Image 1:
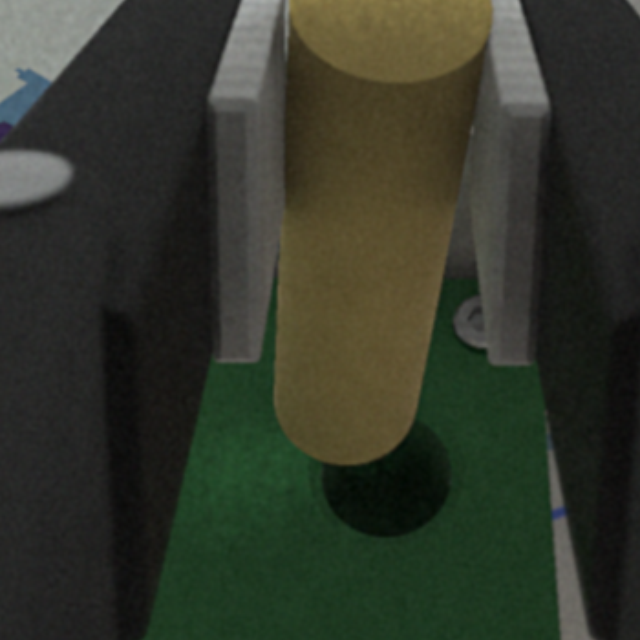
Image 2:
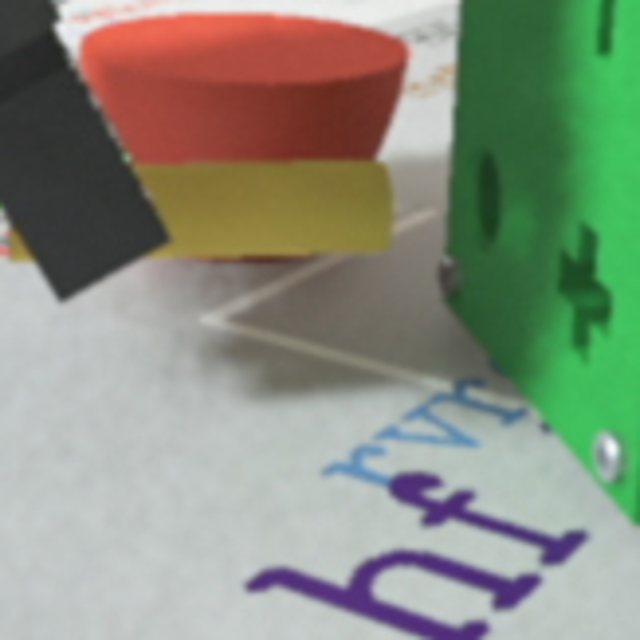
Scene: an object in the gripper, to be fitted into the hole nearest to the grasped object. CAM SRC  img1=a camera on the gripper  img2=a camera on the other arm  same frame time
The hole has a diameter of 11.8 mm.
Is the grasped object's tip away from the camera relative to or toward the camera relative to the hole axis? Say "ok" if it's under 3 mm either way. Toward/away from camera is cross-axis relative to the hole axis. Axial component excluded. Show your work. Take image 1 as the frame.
Image 1: tip at [346, 396], hole at [386, 467]
Image 2: tip at [382, 206], hole at [483, 198]
Let g be the gap along the axis, d the offset away from image 1's camera, and s the offset to the right in image 1
s ≈ -3.5 mm
In image 1 it looks 5.4 mm out along the axis: 0.42 g + 0.91 d + 0.03 s = 5.4
In image 2 it looks 12.6 mm out along the axis: 0.95 g + 0.1 d + 0.31 s = 12.6
Solving: g = 14.5 mm, d = -0.6 mm
Final answer: ok
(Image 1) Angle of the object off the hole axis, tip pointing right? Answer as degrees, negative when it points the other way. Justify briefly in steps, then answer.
Tip at [346, 396]
30 mm back along its center line: [371, 176]
If it were straight, that would be at [343, 176]
The difference has a component of 28.2 px right
At about 15.4 px/mm, that's 28.2 / 15.4 = 1.8 mm
Its back end leans asin(1.8 / 30) = 3° that way, so its tip points left
Final answer: -3
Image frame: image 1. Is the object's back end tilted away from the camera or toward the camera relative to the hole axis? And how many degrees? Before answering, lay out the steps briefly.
Tip at [346, 396]
30 mm back along its center line: [371, 176]
If it were straight, that would be at [343, 176]
The difference has a component of 0.2 px away from the camera
At about 12.48 px/mm, that's 0.2 / 12.48 = 0.0 mm
Its back end leans asin(0.0 / 30) = 0° that way
Final answer: 0°
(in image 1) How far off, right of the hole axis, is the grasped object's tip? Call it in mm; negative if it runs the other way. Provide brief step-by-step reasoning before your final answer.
Tip at [346, 396], hole at [386, 467]
Gap along the axis ≈ 14.5 mm
Pushed straight in, it lands at [346, 474]
Its miss has a component of 39.7 px left
Scale that way ≈ 11.24 px/mm
Offset = 39.7 / 11.24 = 3.5 mm
Final answer: -3.5
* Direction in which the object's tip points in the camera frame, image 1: [-0.11, 0.68, 0.73]
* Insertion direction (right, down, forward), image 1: [-0.04, 0.68, 0.73]
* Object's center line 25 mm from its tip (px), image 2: [184, 210]
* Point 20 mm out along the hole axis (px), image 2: [333, 204]
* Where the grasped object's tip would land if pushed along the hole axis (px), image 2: [492, 201]
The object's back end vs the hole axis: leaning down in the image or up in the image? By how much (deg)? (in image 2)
Up, 1°
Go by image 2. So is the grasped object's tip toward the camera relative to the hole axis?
Yes
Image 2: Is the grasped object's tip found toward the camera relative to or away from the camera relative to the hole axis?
Toward
